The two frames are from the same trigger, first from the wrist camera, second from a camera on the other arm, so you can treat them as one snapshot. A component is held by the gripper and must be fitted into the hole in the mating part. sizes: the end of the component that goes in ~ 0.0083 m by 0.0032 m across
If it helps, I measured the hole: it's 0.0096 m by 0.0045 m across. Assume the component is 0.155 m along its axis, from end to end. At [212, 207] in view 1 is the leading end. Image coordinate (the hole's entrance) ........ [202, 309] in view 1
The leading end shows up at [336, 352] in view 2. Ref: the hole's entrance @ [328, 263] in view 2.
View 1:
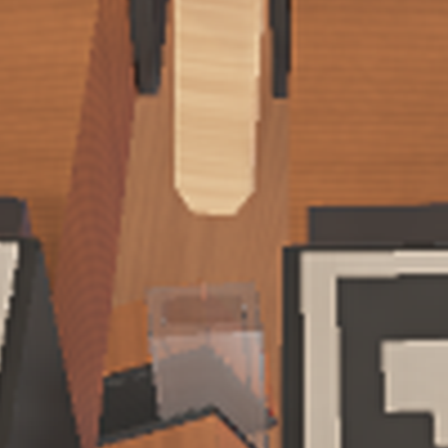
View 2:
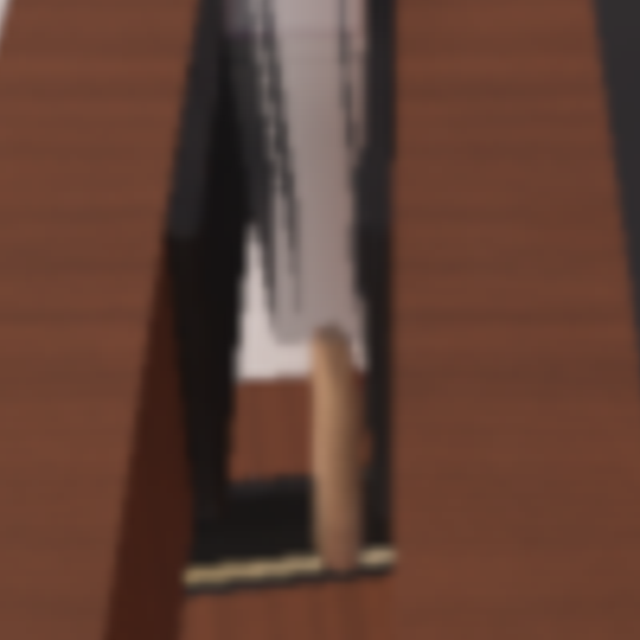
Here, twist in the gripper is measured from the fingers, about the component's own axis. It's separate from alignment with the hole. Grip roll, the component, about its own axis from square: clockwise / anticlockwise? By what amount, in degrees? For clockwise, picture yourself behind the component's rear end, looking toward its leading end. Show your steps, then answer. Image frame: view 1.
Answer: Across its leading end, its midline runs from [189, 204] to [236, 210]
Square in the fingers, that would run from [189, 206] to [236, 208]
So it's rolled about 5° clockwise
So: 5 degrees clockwise

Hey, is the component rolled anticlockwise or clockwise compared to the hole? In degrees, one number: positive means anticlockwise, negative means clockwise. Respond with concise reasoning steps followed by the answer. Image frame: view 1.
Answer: Across its leading end, its midline runs from [189, 204] to [236, 210]
Matched to the hole, that would run from [189, 208] to [236, 206]
So it's rolled about 11° clockwise
So: -11

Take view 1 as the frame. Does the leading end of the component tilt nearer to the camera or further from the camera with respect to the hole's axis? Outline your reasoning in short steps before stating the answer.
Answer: Leading end at [212, 207]
20 mm back along its center line: [215, 83]
If it were straight, that would be at [203, 78]
The difference has a component of 5.8 px nearer to the camera
At about 6.97 px/mm, that's 5.8 / 6.97 = 0.8 mm
Its rear end leans asin(0.8 / 20) = 2° that way, so its leading end points further from the camera
So: further
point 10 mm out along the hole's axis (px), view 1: [198, 256]
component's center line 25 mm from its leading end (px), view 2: [337, 459]
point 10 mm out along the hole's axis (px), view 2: [335, 326]
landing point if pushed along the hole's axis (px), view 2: [325, 238]
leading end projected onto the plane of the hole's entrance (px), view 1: [220, 310]

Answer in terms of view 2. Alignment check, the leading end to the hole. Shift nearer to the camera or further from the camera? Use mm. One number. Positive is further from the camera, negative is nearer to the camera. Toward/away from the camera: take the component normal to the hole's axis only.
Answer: -2.0
